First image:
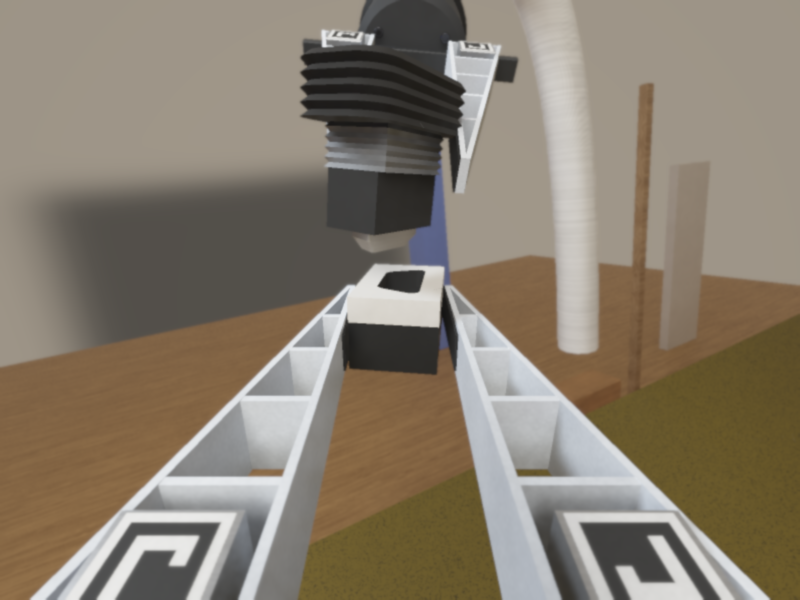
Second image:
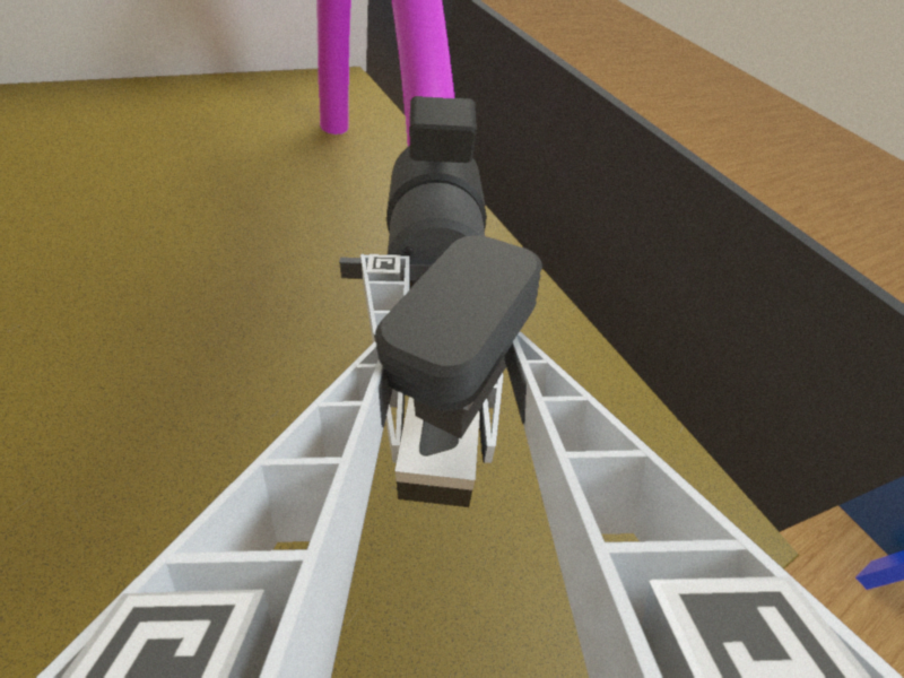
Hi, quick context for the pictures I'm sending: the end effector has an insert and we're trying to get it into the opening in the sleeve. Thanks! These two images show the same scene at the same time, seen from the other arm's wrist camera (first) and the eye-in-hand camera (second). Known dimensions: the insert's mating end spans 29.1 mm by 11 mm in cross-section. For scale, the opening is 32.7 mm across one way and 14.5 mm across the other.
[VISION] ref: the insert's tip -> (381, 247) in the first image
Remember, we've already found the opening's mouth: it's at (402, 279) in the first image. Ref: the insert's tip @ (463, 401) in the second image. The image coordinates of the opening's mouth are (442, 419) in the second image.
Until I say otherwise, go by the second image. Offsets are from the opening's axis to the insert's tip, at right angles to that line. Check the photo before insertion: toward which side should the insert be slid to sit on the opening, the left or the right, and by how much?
The left, 7 mm

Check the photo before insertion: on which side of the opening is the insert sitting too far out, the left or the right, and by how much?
The right, 7 mm
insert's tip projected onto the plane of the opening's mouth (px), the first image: (381, 279)
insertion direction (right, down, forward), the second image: [-0.05, 0.67, 0.74]
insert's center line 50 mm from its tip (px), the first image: (391, 84)

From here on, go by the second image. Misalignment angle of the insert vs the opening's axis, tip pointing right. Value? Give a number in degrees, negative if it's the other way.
4

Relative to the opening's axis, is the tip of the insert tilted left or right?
right
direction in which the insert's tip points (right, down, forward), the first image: [-0.08, 0.95, 0.30]
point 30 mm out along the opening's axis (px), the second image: (445, 371)

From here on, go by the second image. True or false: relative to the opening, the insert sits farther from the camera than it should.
True

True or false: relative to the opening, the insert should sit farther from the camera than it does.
False
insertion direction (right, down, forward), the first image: [-0.01, 0.95, 0.30]
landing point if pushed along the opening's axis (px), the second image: (461, 418)

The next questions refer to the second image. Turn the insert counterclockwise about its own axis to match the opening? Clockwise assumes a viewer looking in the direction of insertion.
yes

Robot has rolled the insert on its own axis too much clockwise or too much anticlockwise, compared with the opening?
clockwise
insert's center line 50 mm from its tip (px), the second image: (463, 301)
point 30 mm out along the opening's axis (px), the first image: (403, 191)

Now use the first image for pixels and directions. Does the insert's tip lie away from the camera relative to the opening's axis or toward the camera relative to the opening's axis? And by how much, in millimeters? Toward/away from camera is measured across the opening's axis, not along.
0 mm
